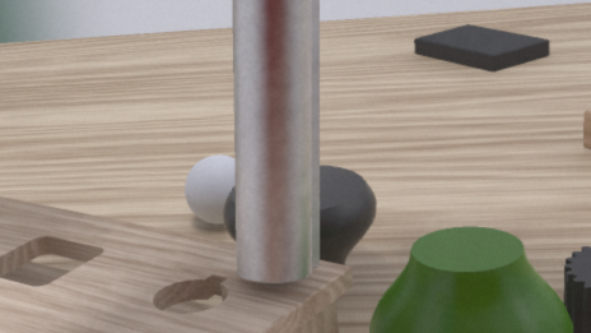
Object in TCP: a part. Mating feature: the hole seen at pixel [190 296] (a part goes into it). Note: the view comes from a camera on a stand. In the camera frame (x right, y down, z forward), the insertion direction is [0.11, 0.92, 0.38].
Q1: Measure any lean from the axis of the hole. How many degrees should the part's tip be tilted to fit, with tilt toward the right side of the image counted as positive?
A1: 5°
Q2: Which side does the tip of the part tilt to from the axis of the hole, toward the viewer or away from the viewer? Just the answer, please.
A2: Toward
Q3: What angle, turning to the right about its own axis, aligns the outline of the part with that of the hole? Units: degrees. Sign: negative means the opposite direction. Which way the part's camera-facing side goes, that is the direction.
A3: 19
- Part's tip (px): (274, 273)
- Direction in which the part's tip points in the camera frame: [0.02, 0.98, 0.22]
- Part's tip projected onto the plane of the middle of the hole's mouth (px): (275, 283)
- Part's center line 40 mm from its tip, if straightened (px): (254, 75)
